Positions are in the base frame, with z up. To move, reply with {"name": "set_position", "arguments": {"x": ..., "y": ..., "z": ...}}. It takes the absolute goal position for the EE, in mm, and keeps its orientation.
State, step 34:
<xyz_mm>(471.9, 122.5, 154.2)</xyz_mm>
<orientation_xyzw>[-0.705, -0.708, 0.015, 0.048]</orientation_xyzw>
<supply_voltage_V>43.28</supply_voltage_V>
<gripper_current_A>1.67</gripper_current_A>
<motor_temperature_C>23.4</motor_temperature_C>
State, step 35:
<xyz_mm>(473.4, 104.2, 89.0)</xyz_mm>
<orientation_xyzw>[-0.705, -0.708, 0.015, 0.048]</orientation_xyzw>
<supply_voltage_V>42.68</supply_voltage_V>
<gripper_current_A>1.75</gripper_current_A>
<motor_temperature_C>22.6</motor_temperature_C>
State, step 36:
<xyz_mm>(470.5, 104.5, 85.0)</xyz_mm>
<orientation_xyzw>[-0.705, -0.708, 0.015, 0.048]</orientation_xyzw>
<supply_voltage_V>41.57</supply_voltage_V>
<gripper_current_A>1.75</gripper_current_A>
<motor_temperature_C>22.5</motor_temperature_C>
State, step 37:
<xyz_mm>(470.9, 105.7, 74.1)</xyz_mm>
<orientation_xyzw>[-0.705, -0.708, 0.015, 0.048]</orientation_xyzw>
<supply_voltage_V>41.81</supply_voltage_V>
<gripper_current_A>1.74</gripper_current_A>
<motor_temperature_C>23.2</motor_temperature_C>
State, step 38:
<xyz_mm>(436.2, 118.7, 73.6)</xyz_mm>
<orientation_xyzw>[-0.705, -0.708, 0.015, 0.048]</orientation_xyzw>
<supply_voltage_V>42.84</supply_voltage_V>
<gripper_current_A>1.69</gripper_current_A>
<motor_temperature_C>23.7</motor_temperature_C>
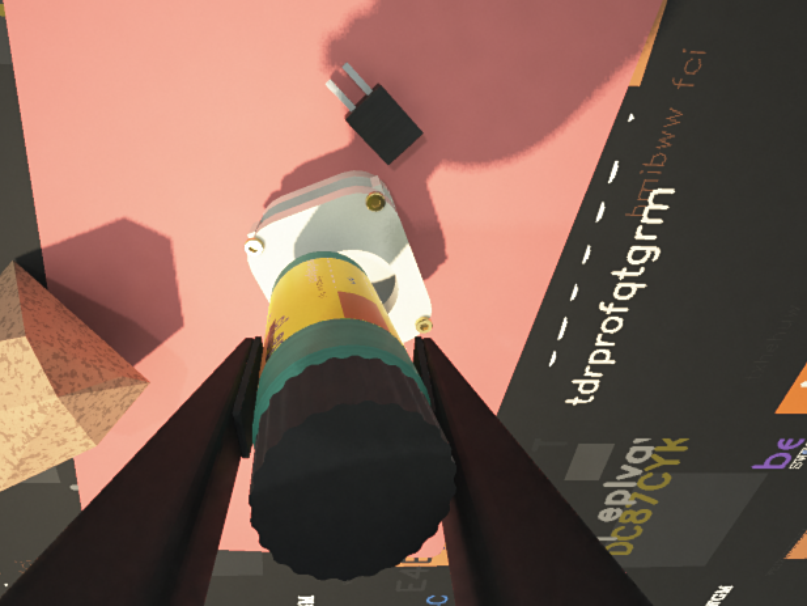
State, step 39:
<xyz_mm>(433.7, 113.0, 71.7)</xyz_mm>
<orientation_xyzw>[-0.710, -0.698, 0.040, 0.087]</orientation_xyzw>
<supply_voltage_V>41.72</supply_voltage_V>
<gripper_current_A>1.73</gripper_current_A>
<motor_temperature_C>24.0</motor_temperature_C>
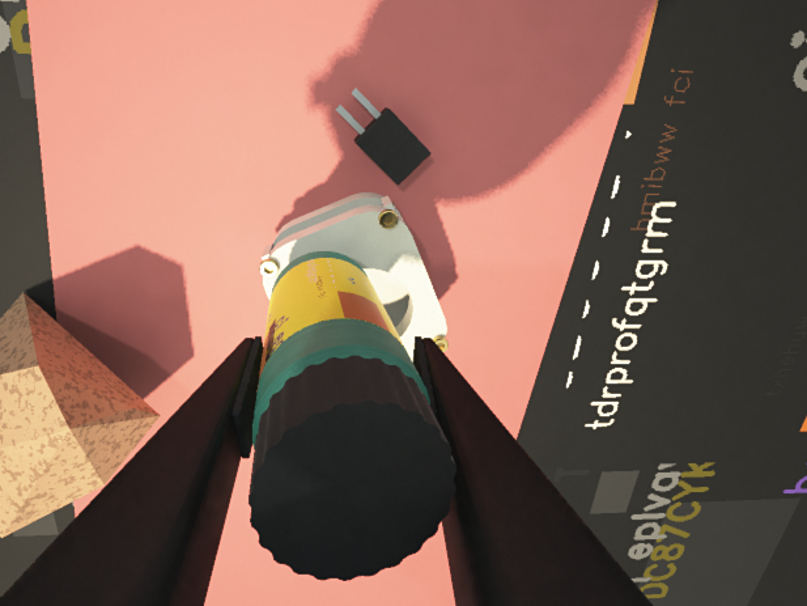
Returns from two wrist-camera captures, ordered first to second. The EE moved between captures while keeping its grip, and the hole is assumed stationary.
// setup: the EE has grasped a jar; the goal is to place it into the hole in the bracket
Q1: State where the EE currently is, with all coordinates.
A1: (433.7, 113.0, 71.7)

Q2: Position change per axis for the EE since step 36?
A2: (-36.8, 8.5, -13.3)
